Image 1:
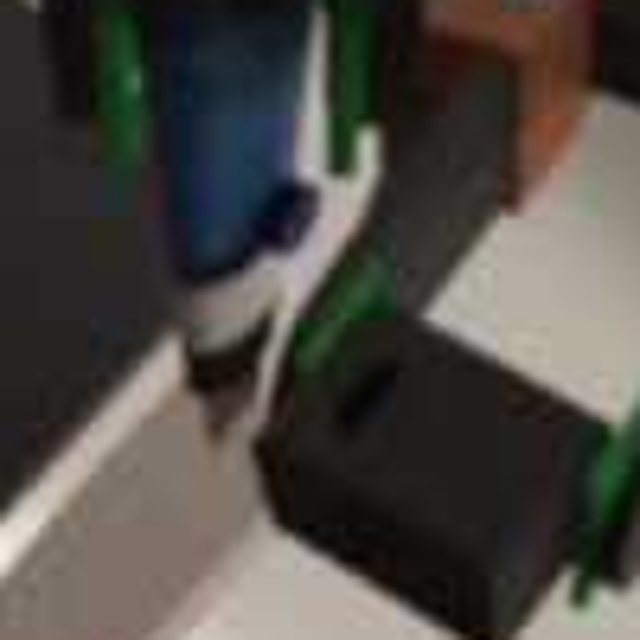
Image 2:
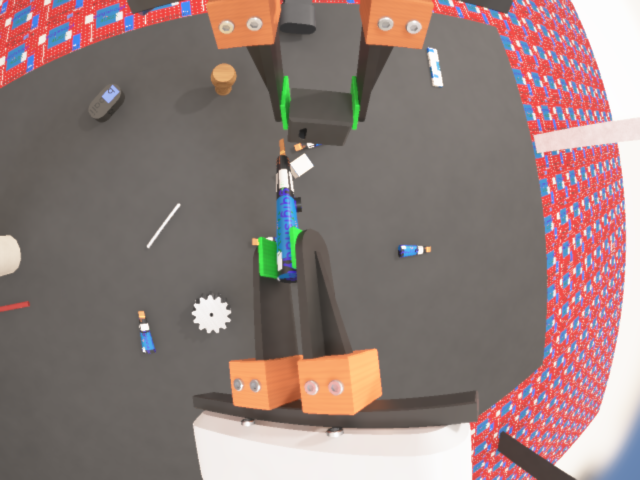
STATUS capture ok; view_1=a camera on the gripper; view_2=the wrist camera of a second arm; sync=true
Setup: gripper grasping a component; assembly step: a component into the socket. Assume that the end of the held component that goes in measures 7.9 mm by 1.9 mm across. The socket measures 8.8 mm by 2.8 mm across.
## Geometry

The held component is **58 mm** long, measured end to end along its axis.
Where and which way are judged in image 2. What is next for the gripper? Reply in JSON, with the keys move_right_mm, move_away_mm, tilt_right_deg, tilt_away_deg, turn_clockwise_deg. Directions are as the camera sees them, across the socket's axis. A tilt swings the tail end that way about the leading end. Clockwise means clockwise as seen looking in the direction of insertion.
{"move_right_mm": 8.2, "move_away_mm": -8.0, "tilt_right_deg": -6, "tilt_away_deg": 7, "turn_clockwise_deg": 6}
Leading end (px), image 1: (229, 415)
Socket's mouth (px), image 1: (364, 395)
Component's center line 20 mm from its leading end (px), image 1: (230, 269)
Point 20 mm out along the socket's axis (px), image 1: (338, 254)
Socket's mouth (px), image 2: (302, 133)
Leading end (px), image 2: (282, 143)
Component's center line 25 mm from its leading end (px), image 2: (285, 195)
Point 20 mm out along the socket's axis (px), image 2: (300, 178)
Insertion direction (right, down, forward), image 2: [0.02, -0.98, 0.20]
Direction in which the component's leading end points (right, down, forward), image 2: [-0.10, -0.95, 0.31]
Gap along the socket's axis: 0.6 mm
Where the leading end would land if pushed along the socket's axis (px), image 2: (282, 142)
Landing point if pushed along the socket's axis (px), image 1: (230, 419)
